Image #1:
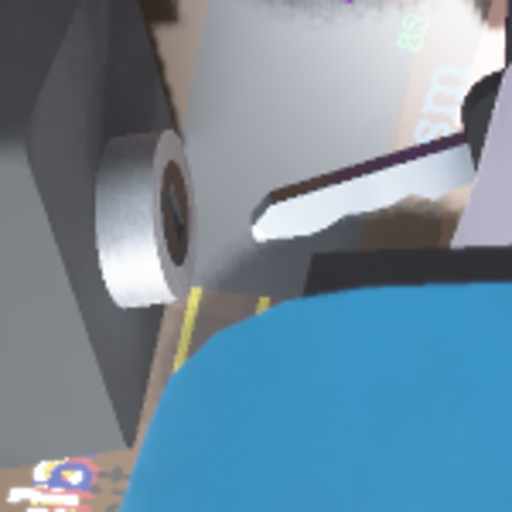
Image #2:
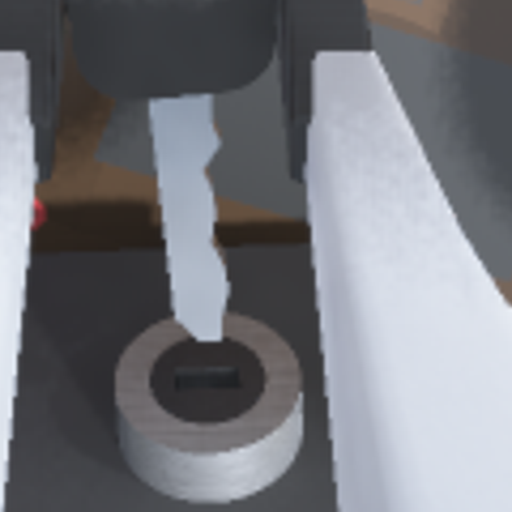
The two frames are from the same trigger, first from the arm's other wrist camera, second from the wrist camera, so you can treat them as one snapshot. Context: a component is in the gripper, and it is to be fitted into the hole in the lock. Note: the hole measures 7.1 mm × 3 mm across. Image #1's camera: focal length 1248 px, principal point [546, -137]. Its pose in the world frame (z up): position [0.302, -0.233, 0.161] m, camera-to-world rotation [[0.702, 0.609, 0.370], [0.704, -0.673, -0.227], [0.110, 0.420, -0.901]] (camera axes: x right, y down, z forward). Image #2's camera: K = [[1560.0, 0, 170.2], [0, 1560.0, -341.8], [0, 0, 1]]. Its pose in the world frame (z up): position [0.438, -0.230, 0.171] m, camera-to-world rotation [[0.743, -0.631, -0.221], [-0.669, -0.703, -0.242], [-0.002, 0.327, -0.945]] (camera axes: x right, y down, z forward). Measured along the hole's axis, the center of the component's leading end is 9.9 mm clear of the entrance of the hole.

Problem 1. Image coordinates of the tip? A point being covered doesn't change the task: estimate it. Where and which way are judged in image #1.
[253, 227]

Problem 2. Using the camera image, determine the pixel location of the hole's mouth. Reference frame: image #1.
[175, 213]

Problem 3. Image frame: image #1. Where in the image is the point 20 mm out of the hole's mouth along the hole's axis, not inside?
[336, 189]

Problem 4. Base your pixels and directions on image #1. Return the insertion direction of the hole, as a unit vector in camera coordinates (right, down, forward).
[-0.99, 0.13, -0.06]

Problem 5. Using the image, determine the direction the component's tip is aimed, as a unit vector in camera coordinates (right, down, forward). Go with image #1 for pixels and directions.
[-0.95, 0.26, -0.18]

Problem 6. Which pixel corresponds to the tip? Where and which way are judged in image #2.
[210, 333]

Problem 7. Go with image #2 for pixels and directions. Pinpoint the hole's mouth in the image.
[207, 378]

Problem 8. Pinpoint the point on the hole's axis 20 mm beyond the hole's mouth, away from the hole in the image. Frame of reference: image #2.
[200, 228]

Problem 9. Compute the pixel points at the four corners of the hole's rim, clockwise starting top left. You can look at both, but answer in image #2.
[175, 369], [239, 367], [240, 387], [175, 390]

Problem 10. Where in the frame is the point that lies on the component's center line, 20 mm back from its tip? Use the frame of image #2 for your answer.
[189, 157]

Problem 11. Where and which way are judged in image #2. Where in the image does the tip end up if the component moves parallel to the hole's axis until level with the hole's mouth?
[214, 407]

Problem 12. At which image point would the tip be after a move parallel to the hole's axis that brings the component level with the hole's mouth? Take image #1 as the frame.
[171, 239]

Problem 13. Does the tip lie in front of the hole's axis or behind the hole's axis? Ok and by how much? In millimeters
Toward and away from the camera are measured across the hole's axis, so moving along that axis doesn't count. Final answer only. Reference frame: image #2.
4.1 mm in front

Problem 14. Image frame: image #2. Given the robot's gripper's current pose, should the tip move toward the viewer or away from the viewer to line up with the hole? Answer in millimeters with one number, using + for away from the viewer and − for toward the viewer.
4.1

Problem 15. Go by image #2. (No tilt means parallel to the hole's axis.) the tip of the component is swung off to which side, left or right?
right

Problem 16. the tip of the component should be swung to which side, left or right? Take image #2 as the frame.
left

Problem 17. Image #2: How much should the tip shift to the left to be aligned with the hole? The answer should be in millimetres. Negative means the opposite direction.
0.6

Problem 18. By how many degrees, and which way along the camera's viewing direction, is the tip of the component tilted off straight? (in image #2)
10° toward the camera

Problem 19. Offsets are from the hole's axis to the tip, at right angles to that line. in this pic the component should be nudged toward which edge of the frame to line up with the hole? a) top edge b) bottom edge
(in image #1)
a
